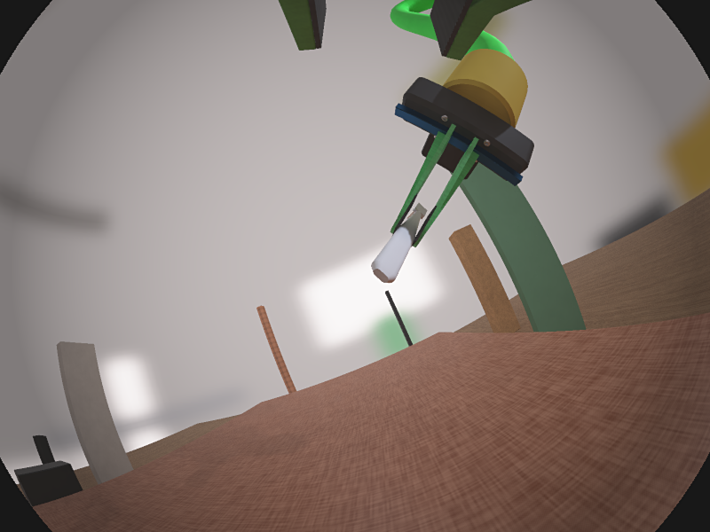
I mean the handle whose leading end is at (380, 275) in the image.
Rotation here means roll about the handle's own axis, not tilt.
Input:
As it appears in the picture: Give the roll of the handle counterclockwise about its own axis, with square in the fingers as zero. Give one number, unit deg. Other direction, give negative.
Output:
-13

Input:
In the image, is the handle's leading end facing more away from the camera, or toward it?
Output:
toward

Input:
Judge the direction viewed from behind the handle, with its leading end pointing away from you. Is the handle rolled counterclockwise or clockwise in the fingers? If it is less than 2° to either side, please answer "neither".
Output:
counterclockwise
